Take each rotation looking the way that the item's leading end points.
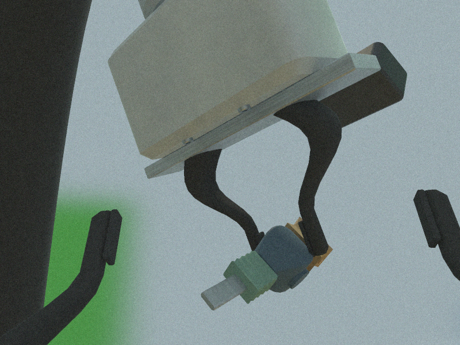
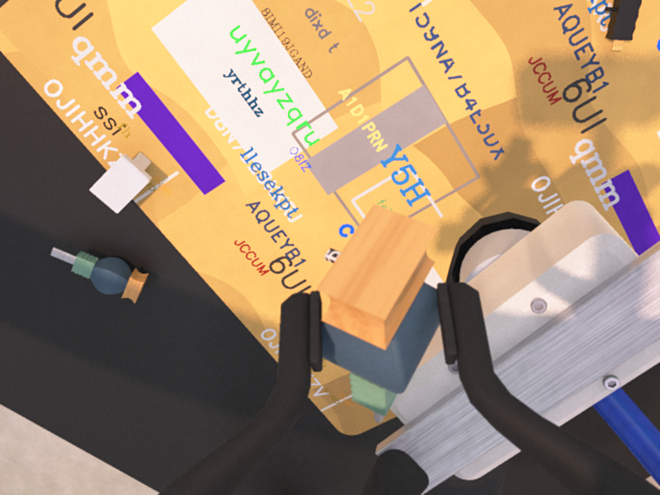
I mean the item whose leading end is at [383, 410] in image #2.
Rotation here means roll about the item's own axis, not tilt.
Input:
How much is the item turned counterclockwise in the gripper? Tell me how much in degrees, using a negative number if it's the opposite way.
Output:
-30
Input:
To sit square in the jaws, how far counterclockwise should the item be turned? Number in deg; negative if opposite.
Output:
30
